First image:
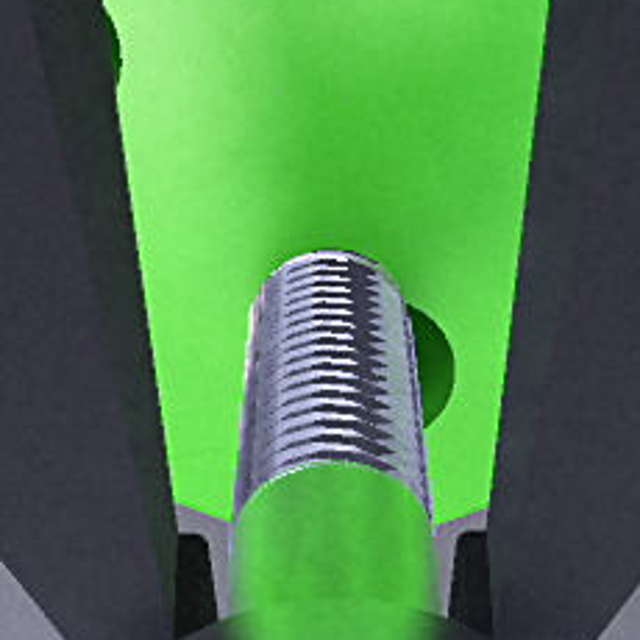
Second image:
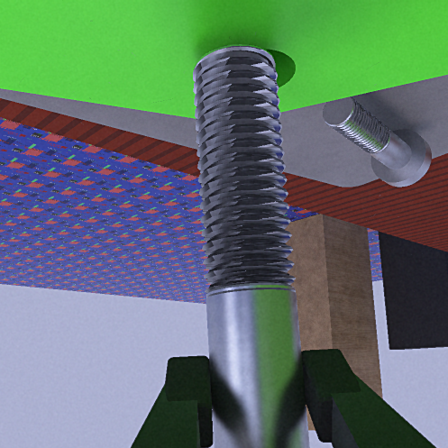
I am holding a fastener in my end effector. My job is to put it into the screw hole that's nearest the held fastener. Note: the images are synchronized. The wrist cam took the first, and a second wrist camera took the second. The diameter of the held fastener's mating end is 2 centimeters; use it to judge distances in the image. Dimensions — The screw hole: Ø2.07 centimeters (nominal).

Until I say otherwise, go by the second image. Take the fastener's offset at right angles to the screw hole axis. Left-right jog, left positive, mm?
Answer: -5 mm
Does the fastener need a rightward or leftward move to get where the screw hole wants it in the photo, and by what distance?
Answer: Rightward, 5 mm
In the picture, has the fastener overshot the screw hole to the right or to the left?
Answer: It has overshot to the left.
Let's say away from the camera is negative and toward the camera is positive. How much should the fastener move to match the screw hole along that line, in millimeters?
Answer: -9 mm
